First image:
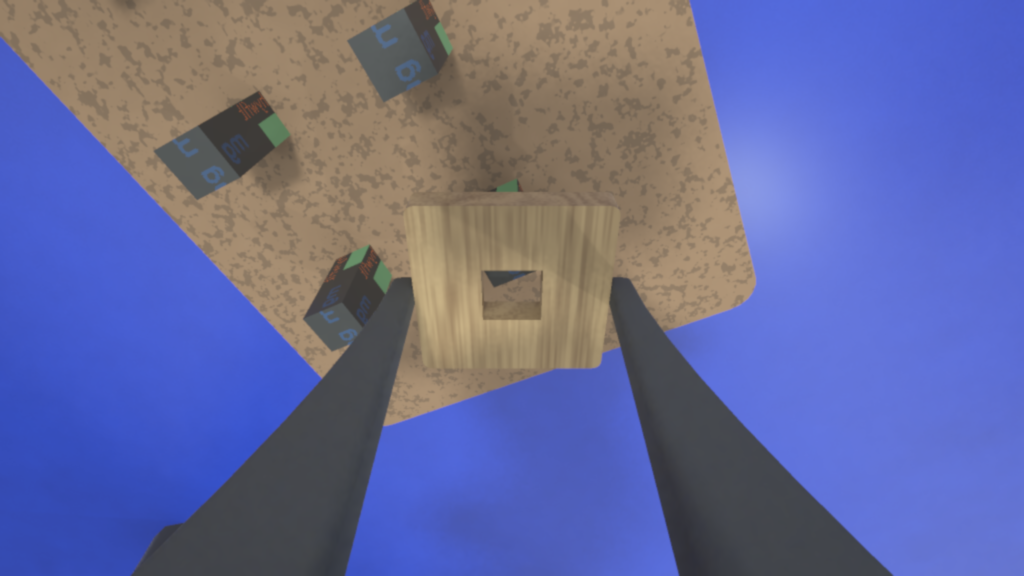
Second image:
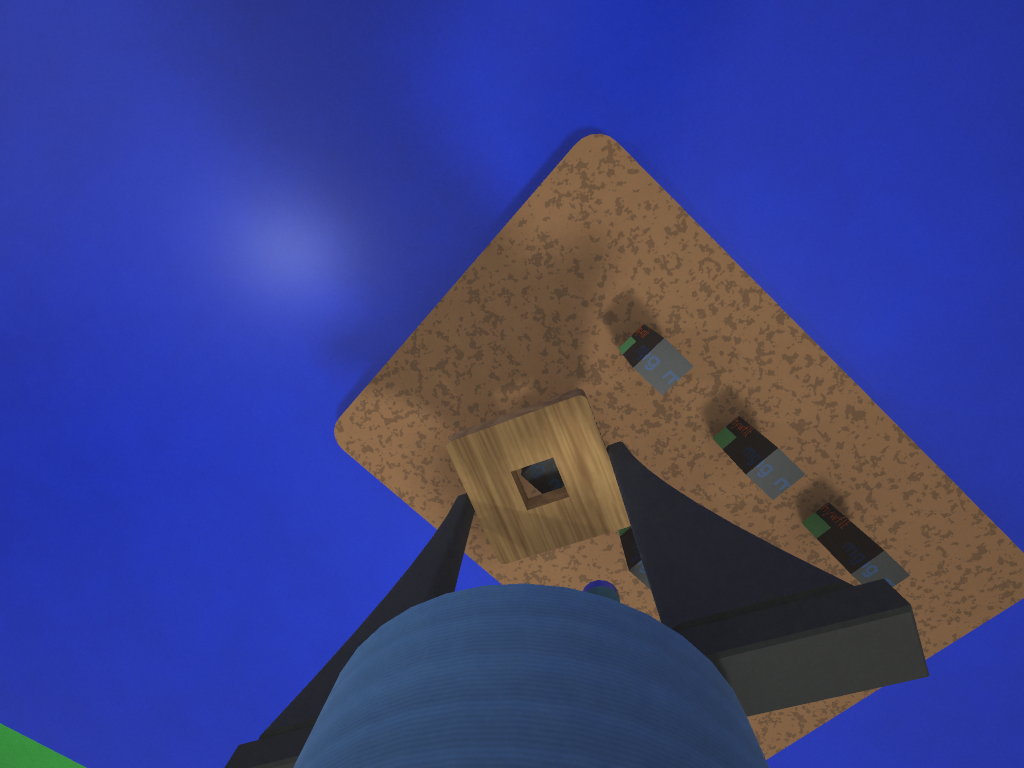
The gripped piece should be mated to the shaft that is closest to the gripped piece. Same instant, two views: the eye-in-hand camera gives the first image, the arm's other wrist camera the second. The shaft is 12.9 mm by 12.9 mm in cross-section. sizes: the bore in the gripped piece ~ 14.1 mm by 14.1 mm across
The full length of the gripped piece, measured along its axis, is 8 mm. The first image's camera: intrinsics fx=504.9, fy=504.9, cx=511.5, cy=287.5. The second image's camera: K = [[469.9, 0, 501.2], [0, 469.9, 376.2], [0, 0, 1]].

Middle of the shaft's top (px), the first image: (505, 259)
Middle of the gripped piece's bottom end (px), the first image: (511, 278)
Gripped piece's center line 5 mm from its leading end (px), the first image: (511, 289)
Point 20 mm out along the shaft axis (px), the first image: (504, 306)
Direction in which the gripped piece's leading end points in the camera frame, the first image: [0.00, -0.56, 0.83]
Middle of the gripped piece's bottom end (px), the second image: (540, 473)
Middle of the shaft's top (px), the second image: (548, 475)
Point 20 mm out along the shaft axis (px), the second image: (548, 505)
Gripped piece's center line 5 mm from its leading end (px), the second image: (540, 480)
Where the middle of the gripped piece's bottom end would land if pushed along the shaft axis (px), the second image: (540, 468)
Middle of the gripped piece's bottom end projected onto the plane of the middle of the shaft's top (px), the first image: (511, 269)
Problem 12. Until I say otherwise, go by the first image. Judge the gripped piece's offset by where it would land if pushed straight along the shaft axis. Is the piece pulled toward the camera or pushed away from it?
pushed
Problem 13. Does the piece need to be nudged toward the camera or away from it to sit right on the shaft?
Toward it
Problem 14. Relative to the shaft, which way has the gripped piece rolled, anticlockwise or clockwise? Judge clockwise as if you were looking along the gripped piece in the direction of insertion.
Clockwise
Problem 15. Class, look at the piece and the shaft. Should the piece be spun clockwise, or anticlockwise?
anticlockwise
